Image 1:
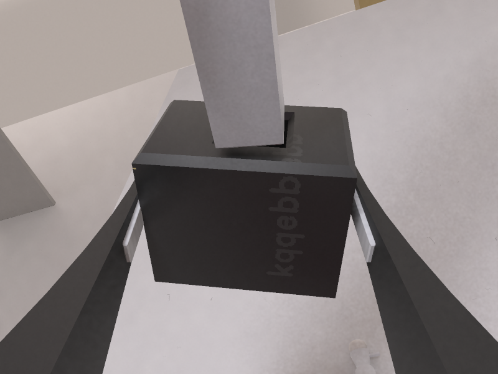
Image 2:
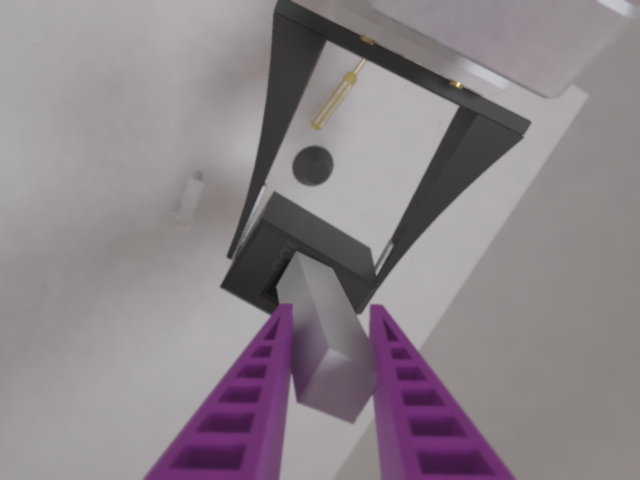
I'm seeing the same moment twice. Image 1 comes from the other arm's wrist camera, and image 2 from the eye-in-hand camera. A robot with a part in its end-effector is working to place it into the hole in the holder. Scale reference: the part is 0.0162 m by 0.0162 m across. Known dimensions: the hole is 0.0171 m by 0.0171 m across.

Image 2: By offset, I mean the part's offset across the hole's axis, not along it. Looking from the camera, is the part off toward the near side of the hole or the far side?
Near side
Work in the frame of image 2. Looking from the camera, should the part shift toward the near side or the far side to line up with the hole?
Far side
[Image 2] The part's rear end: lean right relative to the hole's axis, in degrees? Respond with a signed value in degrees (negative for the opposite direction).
9.5
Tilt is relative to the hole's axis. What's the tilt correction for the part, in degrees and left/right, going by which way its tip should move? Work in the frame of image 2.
9.5° right
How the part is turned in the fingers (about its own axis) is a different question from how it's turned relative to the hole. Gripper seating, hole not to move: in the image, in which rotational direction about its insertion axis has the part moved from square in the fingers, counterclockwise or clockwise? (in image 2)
Clockwise
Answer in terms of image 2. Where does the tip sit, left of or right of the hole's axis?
Right
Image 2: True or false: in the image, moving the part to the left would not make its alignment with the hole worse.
True
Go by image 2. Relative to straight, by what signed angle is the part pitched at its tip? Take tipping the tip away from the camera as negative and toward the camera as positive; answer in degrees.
-4.8°
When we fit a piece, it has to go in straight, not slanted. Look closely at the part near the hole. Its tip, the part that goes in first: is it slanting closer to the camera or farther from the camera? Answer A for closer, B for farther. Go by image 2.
B
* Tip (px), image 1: x=252, y=128
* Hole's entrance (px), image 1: x=256, y=126
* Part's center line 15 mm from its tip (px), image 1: x=243, y=74
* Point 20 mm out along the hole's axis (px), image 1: x=256, y=53
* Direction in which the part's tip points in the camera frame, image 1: [0.14, 0.72, 0.68]
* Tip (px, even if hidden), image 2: x=304, y=276
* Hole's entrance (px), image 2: x=293, y=288
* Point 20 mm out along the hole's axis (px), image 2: x=289, y=312
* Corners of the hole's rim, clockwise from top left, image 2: x=286, y=261, x=322, y=282, x=300, y=314, x=264, y=294
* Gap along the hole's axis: 4.0 mm
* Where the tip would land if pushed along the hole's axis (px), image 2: x=304, y=272
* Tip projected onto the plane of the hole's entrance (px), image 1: x=252, y=142
